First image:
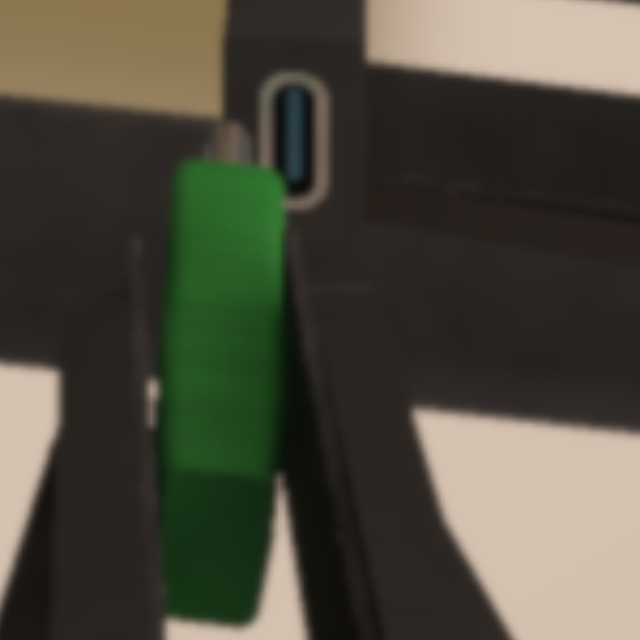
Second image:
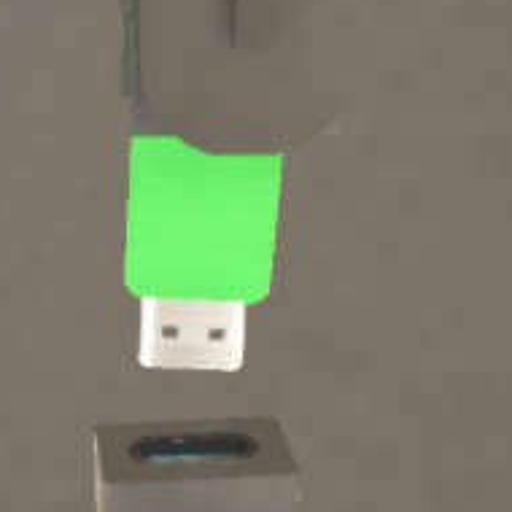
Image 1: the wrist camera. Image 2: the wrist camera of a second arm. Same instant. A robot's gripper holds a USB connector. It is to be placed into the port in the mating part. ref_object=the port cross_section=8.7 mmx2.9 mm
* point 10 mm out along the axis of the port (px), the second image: (193, 332)
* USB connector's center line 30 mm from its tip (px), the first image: (214, 497)

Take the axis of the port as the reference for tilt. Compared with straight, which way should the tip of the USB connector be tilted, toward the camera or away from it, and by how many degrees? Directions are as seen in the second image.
Toward the camera, 2°
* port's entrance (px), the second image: (193, 448)
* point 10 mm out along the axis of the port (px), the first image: (289, 231)
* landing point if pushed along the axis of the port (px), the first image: (229, 133)
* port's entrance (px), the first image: (293, 141)
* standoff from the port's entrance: 5 mm

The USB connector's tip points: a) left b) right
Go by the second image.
a

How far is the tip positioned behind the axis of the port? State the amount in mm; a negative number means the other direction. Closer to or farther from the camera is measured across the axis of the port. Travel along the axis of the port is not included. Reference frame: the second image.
4

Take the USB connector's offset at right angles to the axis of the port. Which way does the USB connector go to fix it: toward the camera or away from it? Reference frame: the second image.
Toward the camera, 4 mm.

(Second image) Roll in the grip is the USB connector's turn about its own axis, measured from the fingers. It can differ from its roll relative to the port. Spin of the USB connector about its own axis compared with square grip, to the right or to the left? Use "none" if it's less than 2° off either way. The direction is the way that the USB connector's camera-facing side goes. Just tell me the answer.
left

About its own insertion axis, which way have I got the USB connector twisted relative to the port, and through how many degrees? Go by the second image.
Clockwise, through 4 degrees.
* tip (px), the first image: (225, 180)
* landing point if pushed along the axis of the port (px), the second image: (189, 423)
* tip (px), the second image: (189, 363)
